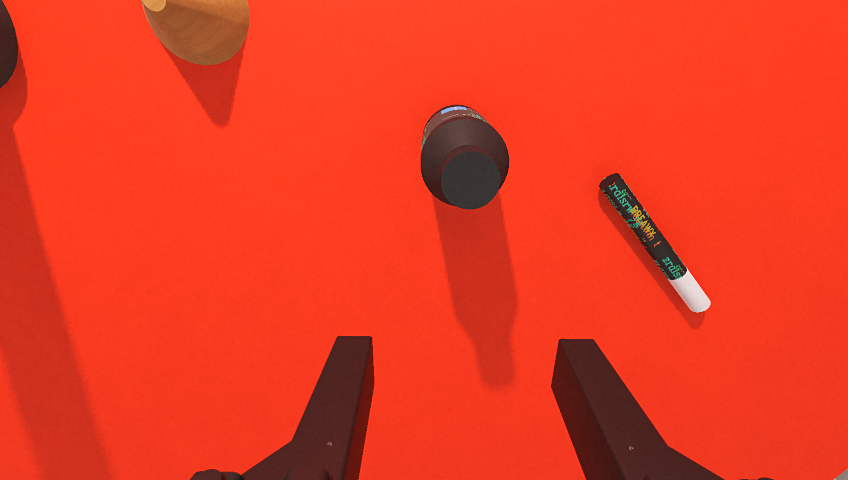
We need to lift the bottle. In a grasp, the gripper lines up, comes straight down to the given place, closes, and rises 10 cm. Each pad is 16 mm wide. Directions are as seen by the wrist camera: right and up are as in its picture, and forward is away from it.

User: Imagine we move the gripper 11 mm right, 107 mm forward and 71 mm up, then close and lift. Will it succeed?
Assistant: Yes
